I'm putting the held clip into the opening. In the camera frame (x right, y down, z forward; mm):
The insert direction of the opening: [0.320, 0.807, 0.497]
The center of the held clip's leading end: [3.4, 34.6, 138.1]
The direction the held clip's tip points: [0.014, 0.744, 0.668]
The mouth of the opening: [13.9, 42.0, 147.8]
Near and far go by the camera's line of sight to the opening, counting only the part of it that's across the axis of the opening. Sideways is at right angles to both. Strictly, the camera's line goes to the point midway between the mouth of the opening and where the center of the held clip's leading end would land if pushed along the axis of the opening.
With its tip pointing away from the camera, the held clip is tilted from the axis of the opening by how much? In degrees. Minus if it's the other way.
15
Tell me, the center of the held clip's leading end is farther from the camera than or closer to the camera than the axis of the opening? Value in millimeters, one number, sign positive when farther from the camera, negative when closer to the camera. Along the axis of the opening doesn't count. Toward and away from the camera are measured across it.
-3
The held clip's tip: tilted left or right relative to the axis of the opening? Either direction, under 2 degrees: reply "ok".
left
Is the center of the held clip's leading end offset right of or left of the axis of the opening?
left
